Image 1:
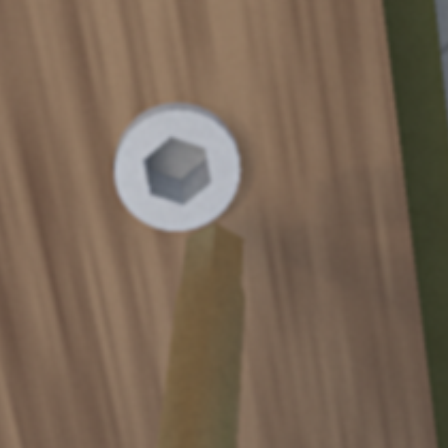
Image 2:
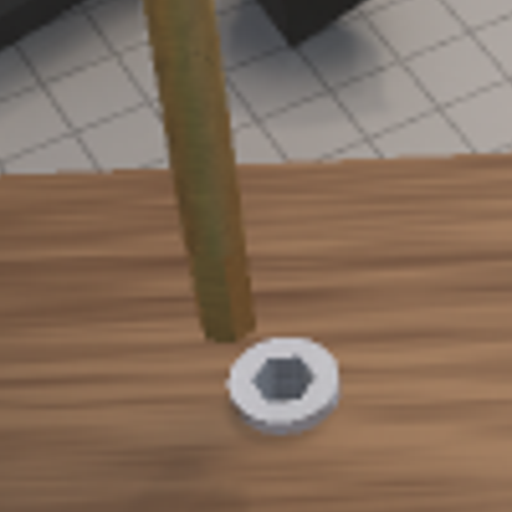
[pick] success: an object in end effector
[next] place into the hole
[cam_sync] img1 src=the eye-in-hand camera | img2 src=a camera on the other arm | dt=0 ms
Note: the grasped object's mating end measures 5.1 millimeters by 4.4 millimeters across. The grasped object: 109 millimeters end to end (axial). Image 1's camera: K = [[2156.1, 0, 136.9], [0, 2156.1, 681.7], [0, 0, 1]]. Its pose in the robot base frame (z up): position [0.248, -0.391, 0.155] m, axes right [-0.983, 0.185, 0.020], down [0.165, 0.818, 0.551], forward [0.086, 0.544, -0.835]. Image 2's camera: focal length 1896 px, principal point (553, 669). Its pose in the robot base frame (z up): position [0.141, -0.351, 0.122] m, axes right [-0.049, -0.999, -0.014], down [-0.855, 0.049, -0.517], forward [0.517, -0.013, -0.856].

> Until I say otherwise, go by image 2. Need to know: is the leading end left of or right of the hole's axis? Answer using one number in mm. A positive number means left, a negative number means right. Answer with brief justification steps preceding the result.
Leading end at (227, 327), hole at (283, 379)
Gap along the axis ≈ 9.5 mm
Pushed straight in, it lands at (244, 397)
Its miss has a component of 42.1 px left
Scale that way ≈ 11.14 px/mm
Offset = 42.1 / 11.14 = 3.8 mm
Answer: 3.8

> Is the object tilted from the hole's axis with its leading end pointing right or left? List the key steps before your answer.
Leading end at (227, 327)
30 mm back along its center line: (182, 27)
If it were straight, that would be at (161, 48)
The difference has a component of 25.3 px right
At about 13.89 px/mm, that's 25.3 / 13.89 = 1.8 mm
Its tail end leans asin(1.8 / 30) = 3° that way, so its leading end points left
Answer: Left

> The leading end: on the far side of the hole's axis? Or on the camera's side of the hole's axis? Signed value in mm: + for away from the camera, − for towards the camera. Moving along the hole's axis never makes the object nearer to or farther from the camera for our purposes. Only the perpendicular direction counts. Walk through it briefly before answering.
Image 2: leading end at (227, 327), hole at (283, 379)
Image 1: leading end at (214, 252), hole at (177, 171)
Let g be the gap along the axis, d the offset away from image 2's camera, and s the offset to the right in image 2
s ≈ -3.8 mm
In image 2 it looks 5.2 mm out along the axis: 0.65 g + 0.76 d + 0.01 s = 5.2
In image 1 it looks 2.3 mm across the axis (right is positive): -0.96 d - 0.28 s = 2.3
Solving: g = 9.6 mm, d = -1.3 mm
Answer: -1.3

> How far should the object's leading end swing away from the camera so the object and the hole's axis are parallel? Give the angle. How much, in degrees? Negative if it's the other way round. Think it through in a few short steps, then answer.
If it were straight, the object would be seen about 42° from end-on
It's seen about 46° from end-on
Its tail end leans 46 - 42 = 4° away from the camera, so its leading end points towards the camera
Answer: 4

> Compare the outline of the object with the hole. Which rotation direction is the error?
Clockwise

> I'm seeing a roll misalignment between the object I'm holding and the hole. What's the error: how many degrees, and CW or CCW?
11° CW
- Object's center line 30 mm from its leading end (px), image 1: (200, 414)
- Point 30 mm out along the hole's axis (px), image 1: (192, 326)
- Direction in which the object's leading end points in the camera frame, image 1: [0.06, -0.52, 0.85]
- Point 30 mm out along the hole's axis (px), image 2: (231, 127)
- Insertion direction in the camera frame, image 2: [0.01, 0.52, 0.86]
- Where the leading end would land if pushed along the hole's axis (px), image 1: (209, 207)

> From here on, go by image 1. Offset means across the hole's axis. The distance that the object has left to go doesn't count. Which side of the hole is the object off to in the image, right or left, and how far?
Right, 2.2 mm

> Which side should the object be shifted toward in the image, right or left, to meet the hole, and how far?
Left, 2.2 mm
